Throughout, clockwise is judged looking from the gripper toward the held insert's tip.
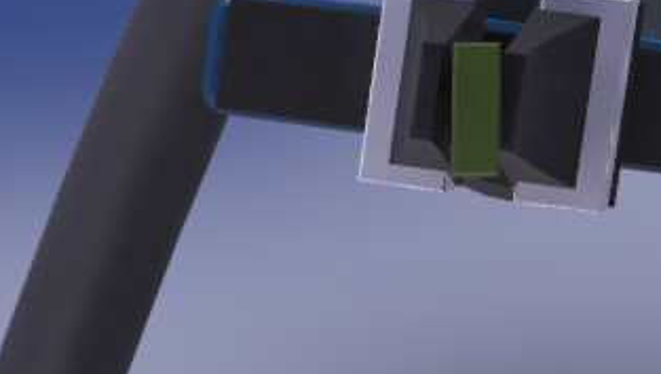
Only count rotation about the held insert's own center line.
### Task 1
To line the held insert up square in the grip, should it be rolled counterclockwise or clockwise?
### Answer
counterclockwise

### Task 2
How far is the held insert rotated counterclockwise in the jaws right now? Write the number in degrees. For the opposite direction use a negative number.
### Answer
-8
